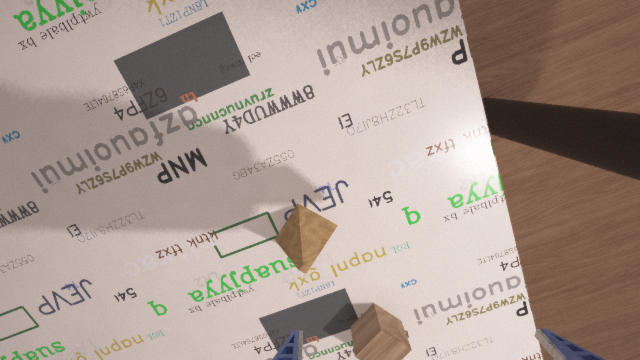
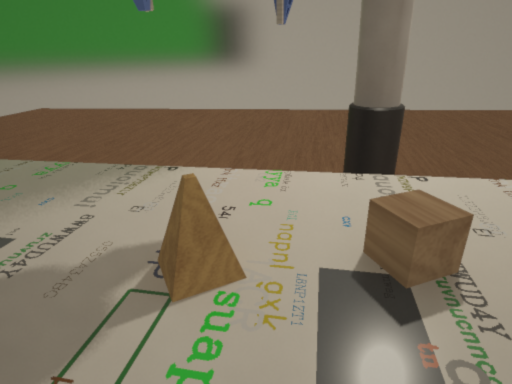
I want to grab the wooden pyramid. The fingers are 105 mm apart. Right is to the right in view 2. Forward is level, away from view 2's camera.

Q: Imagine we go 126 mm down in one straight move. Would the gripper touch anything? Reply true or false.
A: true
